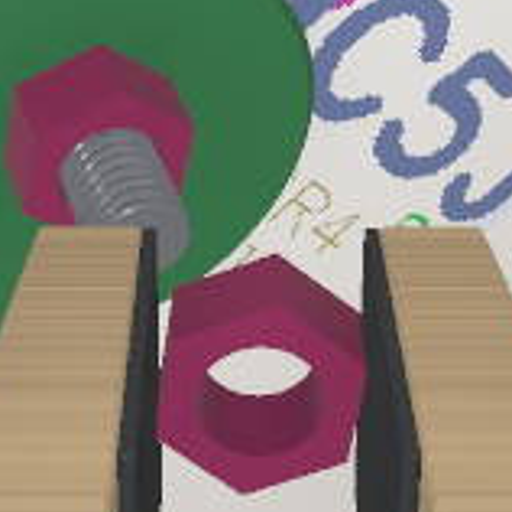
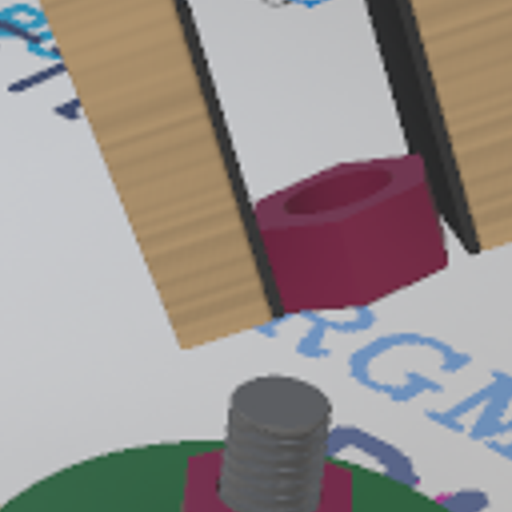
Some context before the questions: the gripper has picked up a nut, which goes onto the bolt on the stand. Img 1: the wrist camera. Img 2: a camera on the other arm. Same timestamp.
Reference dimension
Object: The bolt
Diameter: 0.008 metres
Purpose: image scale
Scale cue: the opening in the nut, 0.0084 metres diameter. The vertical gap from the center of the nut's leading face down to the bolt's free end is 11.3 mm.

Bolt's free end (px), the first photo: (142, 244)
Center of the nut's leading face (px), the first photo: (258, 344)
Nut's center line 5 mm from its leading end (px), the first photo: (260, 386)
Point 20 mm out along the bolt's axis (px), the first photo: (237, 460)
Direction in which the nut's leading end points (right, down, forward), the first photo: [0.00, -0.38, 0.92]
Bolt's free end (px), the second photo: (281, 401)
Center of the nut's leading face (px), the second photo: (363, 276)
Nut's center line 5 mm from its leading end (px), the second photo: (344, 214)
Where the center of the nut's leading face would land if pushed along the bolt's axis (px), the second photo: (344, 403)
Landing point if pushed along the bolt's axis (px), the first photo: (204, 232)
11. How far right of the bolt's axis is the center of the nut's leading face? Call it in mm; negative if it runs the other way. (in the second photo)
+4.7
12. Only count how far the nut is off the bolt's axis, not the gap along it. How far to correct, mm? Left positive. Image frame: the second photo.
4.7 mm
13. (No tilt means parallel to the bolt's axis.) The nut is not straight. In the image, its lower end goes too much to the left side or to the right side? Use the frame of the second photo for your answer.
right
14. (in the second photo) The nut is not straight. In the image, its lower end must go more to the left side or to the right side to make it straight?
left
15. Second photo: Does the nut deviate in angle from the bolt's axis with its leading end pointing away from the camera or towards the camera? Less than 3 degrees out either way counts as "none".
Towards
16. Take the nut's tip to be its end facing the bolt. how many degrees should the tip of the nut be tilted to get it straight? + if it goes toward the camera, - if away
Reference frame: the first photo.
+22°
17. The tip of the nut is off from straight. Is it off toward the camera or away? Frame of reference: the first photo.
away
